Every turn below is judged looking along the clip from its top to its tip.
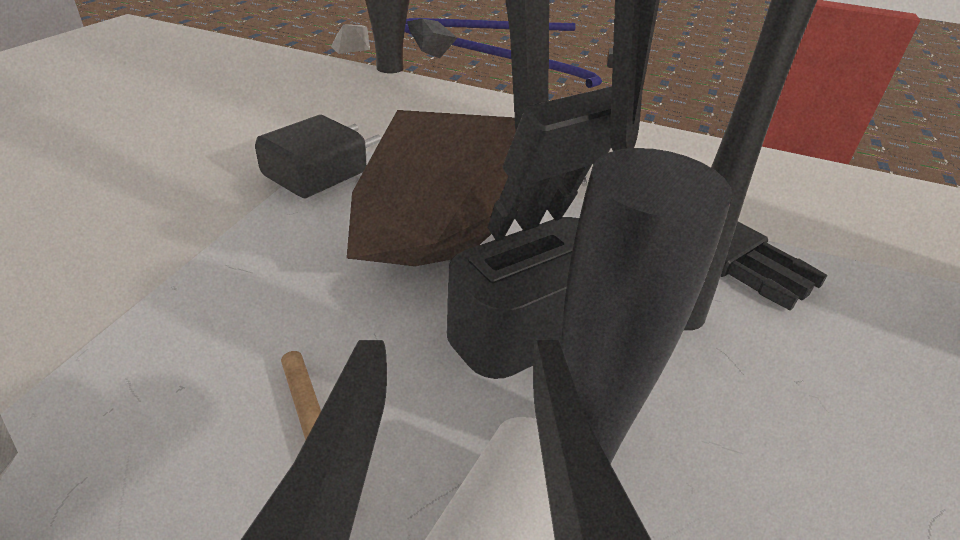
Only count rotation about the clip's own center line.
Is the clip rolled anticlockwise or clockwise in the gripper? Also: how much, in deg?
Clockwise, 35°

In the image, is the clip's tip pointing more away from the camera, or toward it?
Away
